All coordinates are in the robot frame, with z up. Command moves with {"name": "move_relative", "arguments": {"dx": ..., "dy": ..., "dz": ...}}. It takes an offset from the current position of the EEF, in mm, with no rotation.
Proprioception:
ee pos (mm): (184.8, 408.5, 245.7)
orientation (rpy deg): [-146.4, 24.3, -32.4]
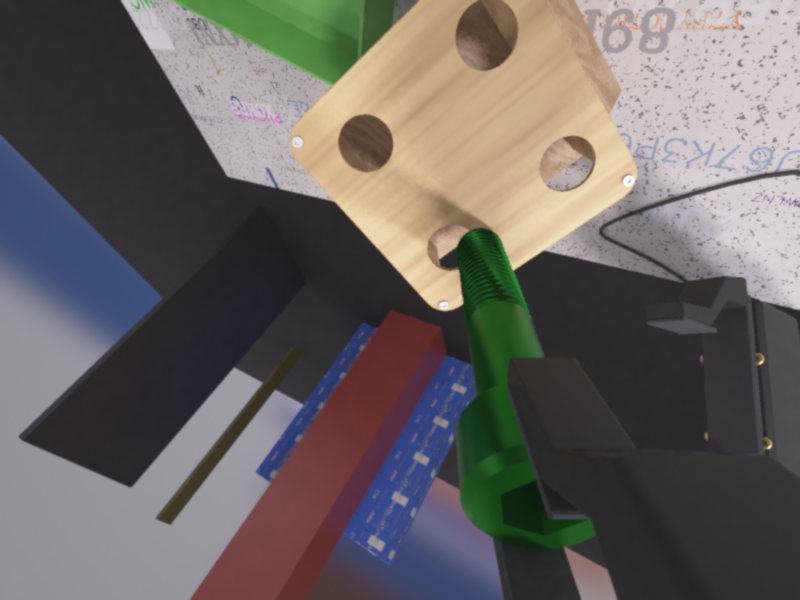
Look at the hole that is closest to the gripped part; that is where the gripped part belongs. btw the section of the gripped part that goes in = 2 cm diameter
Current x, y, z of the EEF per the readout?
(184.8, 408.5, 245.7)
